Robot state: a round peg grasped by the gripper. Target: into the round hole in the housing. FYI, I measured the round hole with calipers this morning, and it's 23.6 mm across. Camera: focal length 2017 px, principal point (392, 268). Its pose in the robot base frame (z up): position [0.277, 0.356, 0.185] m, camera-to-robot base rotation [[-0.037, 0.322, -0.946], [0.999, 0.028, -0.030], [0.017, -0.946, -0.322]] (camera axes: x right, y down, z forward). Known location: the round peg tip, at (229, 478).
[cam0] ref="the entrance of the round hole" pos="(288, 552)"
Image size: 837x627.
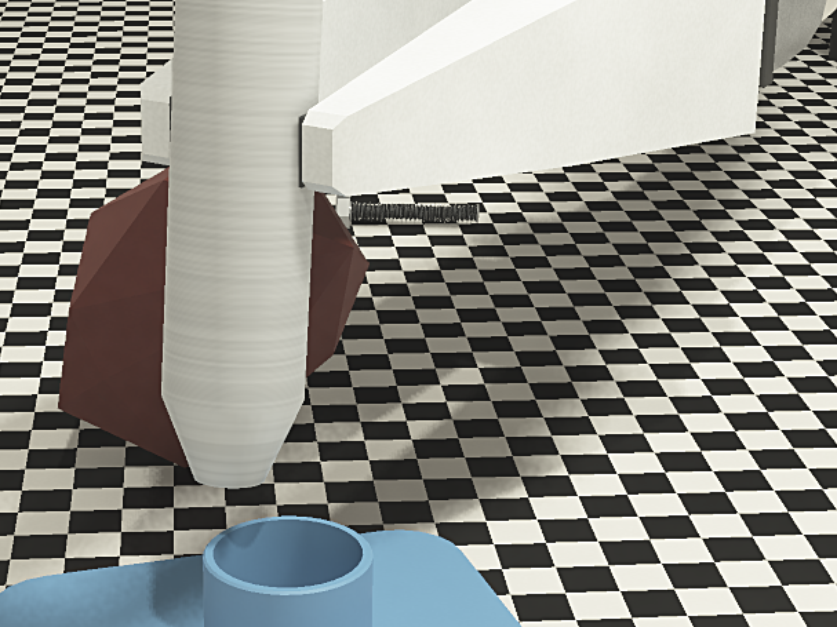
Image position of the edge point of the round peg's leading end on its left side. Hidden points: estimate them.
(194, 477)
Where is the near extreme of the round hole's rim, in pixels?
(289, 587)
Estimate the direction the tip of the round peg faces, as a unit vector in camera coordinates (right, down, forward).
[-0.05, 0.99, 0.16]
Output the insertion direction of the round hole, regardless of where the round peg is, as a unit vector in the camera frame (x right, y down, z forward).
[-0.02, 0.95, 0.32]
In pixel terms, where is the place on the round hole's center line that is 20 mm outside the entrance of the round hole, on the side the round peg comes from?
(288, 435)
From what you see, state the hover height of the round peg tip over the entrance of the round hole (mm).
10 mm
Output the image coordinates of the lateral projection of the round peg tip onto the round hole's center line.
(288, 493)
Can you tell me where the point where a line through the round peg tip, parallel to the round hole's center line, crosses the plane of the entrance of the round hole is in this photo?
(230, 536)
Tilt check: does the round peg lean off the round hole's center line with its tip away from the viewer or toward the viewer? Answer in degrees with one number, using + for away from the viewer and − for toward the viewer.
-9.3
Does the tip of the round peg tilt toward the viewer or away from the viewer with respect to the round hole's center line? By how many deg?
Toward, 9.3°
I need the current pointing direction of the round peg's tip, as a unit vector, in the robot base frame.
[0.17, -0.03, -0.99]
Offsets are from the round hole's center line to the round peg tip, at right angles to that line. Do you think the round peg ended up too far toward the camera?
No
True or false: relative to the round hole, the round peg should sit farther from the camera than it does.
False
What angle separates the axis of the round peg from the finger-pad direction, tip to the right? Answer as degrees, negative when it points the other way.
2.7
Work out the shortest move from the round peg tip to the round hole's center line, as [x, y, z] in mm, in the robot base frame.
[4.8, 9.7, 0.0]
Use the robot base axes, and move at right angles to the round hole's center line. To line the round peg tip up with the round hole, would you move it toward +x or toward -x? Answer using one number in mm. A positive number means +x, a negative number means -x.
5
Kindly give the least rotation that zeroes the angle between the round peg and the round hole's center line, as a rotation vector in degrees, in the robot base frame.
[2, 10, 0]
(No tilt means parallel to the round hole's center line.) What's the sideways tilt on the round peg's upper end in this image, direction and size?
Right, 2.7°
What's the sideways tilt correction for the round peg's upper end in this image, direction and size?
Left, 2.7°
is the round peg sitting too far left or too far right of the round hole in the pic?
too far left
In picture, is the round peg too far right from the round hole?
No
